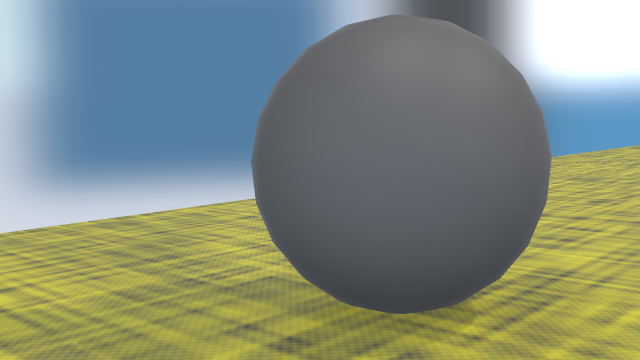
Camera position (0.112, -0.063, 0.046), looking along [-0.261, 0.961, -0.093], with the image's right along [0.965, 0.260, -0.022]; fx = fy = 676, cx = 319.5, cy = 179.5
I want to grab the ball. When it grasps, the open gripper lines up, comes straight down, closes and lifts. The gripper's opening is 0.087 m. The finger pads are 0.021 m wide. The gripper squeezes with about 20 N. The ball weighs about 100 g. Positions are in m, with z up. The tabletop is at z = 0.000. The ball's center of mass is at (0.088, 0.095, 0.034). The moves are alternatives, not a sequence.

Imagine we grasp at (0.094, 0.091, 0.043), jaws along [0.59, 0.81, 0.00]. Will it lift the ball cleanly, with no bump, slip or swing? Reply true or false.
true

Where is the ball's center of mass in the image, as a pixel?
(398, 165)

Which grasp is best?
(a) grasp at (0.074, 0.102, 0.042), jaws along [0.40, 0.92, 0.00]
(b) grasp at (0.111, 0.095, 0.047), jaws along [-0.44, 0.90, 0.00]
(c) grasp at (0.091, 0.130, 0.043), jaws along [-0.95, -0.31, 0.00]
(a)

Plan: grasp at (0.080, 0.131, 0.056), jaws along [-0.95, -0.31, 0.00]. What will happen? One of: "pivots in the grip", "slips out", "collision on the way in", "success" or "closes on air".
closes on air

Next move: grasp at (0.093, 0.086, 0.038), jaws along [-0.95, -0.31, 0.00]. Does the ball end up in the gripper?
Yes.
